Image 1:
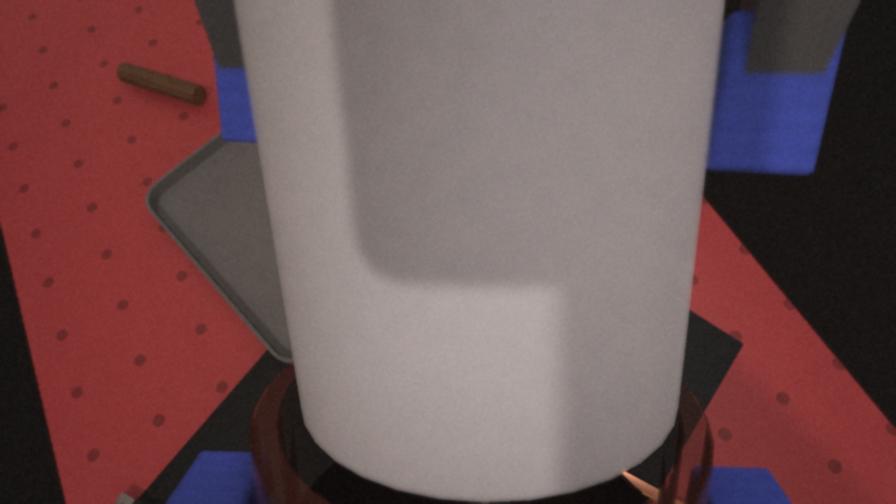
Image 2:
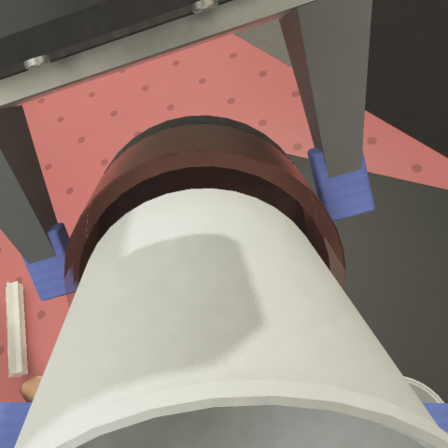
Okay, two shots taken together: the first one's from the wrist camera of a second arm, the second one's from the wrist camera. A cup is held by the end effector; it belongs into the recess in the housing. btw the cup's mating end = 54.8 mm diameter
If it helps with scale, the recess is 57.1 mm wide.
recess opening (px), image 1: (475,389)
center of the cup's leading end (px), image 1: (483,373)
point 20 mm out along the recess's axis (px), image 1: (476,262)
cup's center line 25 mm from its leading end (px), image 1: (479,214)
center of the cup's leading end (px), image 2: (202,302)
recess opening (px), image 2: (203,287)
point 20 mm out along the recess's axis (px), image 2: (206,341)
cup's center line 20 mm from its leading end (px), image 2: (209,359)
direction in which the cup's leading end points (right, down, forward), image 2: [-0.02, -0.38, 0.93]
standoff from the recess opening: 1 mm
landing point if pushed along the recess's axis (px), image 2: (202,299)
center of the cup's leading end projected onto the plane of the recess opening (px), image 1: (483,379)
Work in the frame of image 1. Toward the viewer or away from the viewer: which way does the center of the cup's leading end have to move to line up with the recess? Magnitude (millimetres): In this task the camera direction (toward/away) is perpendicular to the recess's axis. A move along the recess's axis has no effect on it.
3 mm toward
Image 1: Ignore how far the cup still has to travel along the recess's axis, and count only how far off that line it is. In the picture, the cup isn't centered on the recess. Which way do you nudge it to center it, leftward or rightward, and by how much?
Leftward, 1 mm
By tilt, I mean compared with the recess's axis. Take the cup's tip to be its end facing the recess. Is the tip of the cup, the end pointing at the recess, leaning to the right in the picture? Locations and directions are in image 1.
Yes
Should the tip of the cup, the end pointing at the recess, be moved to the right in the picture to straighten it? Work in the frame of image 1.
No
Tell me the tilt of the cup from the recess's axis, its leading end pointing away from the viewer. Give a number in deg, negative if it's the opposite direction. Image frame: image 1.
-1
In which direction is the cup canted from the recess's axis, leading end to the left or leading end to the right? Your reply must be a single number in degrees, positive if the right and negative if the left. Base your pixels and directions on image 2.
-2
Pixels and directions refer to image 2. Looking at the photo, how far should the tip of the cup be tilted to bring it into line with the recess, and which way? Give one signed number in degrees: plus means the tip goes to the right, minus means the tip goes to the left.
2°
